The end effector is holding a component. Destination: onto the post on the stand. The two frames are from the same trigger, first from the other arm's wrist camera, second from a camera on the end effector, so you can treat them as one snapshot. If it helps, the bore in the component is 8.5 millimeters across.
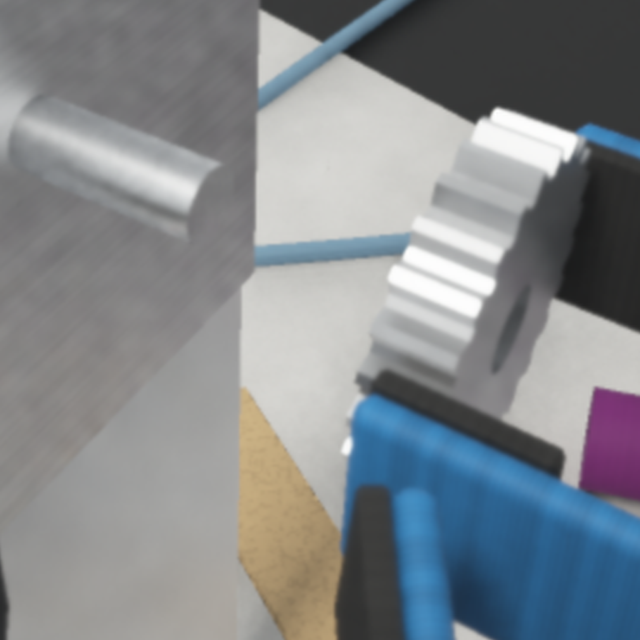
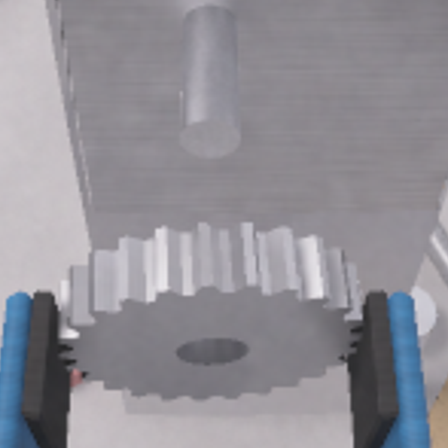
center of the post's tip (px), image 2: [209, 139]
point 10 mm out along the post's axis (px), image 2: [209, 200]
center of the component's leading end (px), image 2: [209, 296]
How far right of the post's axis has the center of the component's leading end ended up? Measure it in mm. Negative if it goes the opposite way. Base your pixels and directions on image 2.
0
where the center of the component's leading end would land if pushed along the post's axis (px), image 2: [209, 139]
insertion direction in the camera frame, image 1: [-0.82, -0.31, 0.47]
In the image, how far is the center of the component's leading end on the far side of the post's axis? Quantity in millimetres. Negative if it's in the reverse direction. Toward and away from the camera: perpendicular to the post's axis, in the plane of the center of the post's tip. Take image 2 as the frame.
0
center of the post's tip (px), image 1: [210, 205]
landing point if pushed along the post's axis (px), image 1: [210, 205]
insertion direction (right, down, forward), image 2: [0.00, -0.74, 0.67]
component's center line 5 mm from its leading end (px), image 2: [211, 334]
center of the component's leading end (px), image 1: [434, 297]
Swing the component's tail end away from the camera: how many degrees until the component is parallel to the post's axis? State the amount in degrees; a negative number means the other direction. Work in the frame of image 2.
-3
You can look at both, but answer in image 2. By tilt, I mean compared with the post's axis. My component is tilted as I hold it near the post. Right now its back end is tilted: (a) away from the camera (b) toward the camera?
a
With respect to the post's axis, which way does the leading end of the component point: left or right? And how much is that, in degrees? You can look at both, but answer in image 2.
3° left
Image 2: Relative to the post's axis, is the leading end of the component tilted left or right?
left
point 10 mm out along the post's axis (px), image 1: [300, 242]
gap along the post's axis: 24 mm
